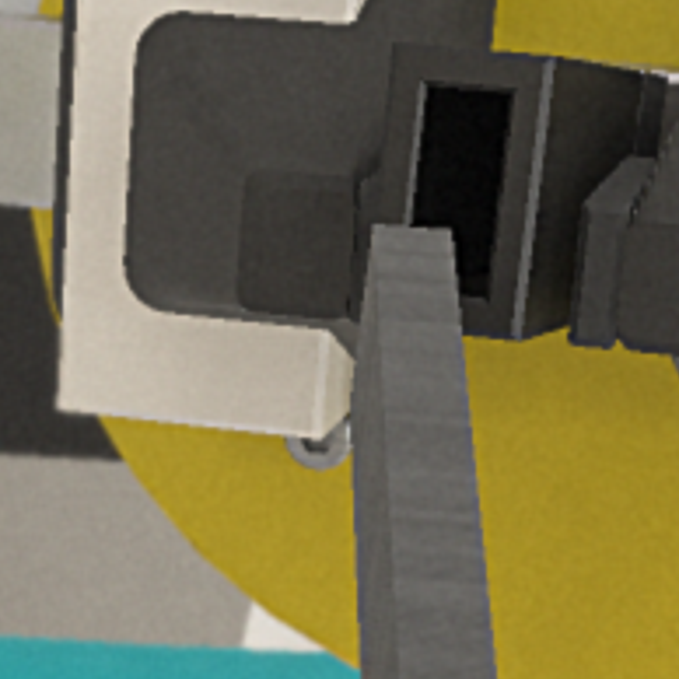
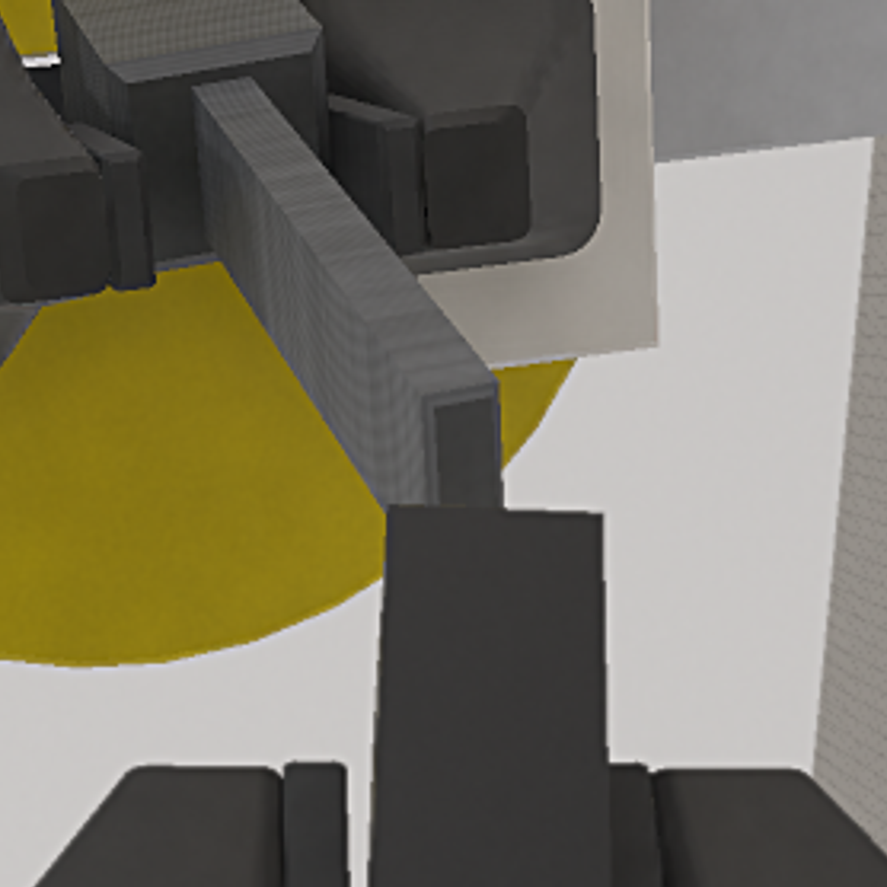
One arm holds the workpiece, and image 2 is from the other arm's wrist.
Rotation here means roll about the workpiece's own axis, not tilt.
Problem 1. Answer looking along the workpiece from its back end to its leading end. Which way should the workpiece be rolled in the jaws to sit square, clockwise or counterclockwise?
counterclockwise
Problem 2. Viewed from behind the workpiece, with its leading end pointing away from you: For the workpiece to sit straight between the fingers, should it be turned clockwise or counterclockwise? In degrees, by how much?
3.2° counterclockwise
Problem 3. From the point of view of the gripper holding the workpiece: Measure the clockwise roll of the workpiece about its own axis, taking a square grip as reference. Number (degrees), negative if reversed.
+3.2
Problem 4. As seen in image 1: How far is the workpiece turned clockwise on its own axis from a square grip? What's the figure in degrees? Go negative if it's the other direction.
+3.2
